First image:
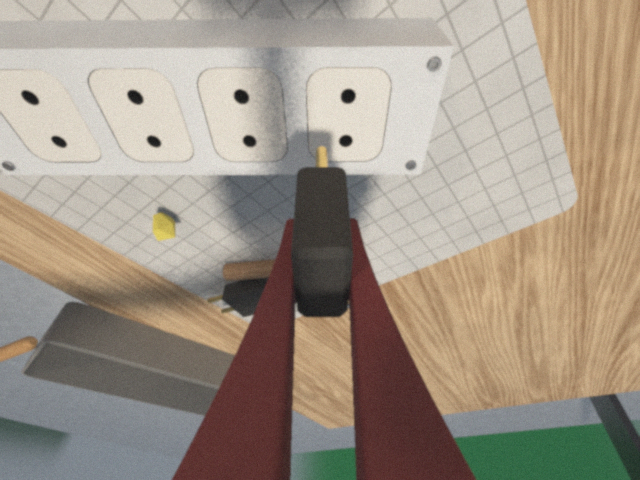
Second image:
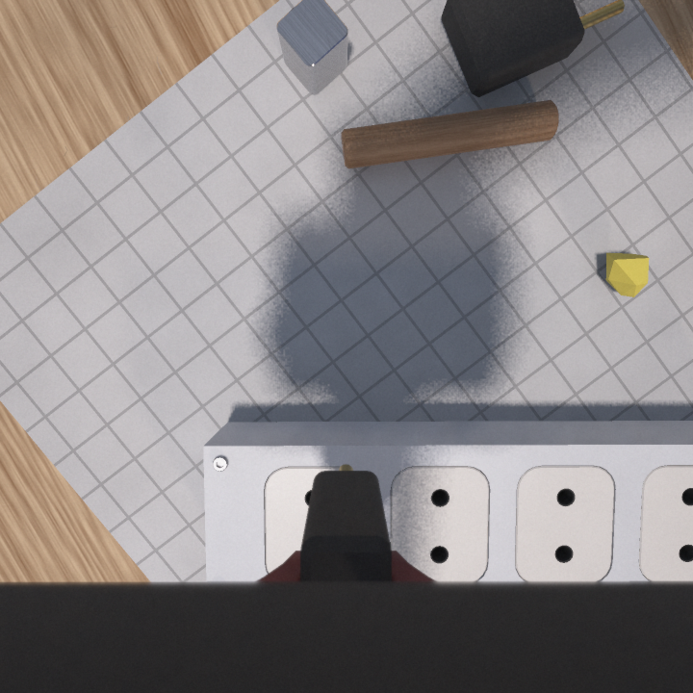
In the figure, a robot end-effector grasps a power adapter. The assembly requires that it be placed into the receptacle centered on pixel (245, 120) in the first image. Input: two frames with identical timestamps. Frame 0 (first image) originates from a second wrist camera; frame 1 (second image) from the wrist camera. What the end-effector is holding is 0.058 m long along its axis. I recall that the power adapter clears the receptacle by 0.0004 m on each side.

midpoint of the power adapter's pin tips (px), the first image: (321, 171)
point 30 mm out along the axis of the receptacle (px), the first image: (231, 163)
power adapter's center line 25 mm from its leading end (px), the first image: (321, 213)
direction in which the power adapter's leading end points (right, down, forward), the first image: [0.00, -0.73, 0.68]
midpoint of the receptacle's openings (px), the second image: (439, 526)
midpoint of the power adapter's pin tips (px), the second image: (345, 502)
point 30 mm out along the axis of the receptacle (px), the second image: (462, 576)
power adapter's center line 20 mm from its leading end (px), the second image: (346, 534)
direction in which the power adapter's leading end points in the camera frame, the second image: [0.00, -0.08, 1.00]
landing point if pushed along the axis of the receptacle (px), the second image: (345, 484)
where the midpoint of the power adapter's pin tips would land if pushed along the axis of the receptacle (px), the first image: (321, 150)

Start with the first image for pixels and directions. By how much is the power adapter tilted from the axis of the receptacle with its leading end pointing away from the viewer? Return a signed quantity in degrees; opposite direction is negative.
0

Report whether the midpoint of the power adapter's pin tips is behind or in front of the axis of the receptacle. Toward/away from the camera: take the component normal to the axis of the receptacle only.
behind

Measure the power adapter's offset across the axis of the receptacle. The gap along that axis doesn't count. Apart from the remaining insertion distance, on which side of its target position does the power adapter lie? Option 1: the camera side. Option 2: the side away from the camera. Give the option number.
2

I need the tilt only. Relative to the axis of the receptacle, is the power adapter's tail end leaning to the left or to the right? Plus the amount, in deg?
0 degrees

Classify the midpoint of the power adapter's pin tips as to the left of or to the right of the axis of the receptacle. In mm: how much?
33.0 mm right

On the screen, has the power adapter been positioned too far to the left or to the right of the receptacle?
It has been positioned too far to the right.
